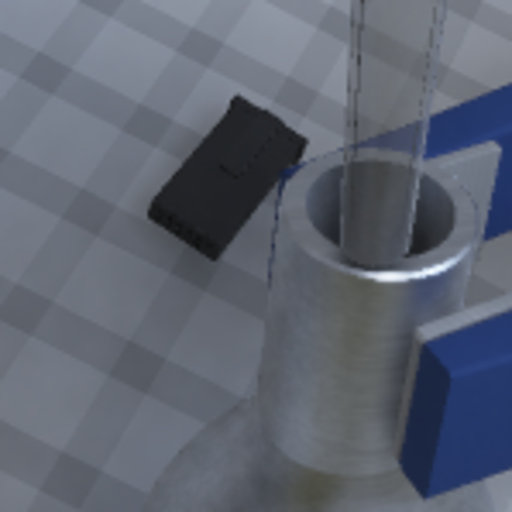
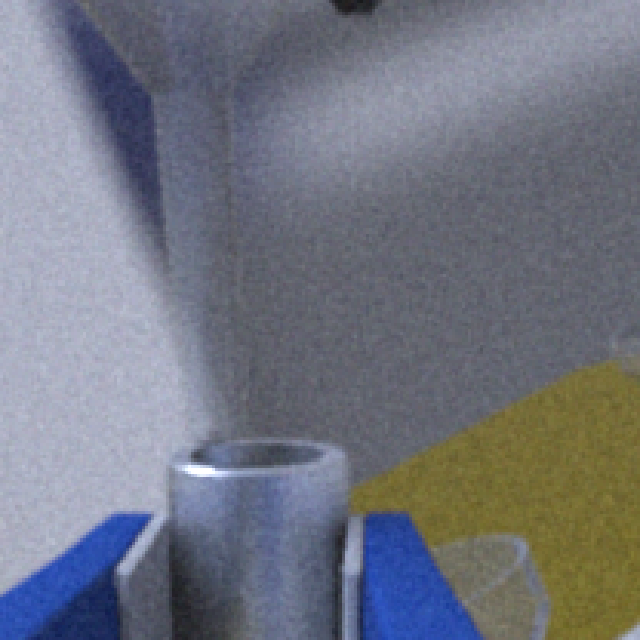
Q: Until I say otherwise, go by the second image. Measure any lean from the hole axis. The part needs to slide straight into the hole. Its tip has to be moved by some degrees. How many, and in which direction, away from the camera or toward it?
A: 6.1 degrees, away from the camera.

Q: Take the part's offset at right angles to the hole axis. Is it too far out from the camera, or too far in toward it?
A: Too far out from the camera, 4.2 mm.

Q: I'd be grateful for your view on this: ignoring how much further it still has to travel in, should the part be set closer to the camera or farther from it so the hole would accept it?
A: closer

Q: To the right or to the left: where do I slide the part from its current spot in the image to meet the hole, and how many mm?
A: To the right, 4.3 mm

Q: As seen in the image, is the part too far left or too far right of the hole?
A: Too far left

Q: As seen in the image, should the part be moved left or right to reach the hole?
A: Right

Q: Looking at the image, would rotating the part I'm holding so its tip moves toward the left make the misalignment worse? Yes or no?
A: No
